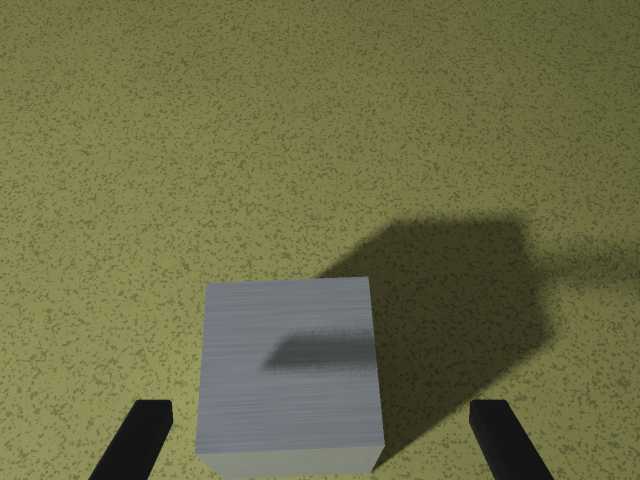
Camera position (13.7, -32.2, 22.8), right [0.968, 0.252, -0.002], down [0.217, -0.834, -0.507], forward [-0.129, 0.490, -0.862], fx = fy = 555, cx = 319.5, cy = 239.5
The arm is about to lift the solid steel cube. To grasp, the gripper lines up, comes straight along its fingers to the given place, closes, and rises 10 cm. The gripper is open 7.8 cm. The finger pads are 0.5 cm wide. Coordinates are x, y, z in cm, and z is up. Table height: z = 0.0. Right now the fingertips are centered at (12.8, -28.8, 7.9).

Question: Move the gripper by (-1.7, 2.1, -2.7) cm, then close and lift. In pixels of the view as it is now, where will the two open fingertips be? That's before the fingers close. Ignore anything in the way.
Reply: (168, 355) and (405, 355)

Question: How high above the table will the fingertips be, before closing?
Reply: 5.2 cm

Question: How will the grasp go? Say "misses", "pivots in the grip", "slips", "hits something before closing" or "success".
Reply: success
